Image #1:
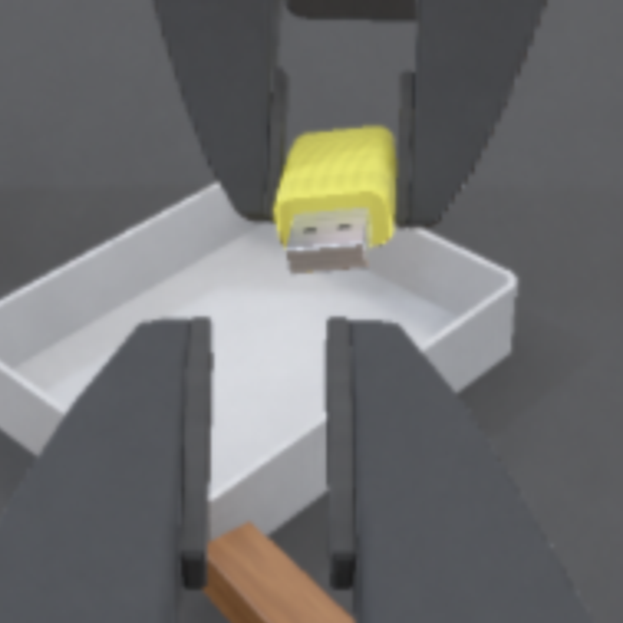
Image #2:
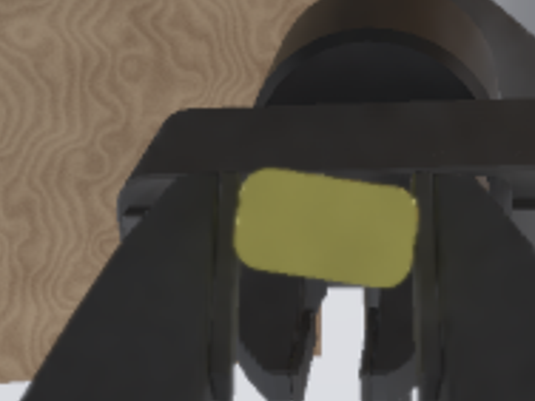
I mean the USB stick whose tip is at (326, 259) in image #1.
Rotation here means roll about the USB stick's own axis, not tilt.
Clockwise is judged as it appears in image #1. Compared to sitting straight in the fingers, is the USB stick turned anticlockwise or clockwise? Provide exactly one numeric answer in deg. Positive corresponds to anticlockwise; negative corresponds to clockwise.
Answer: 9
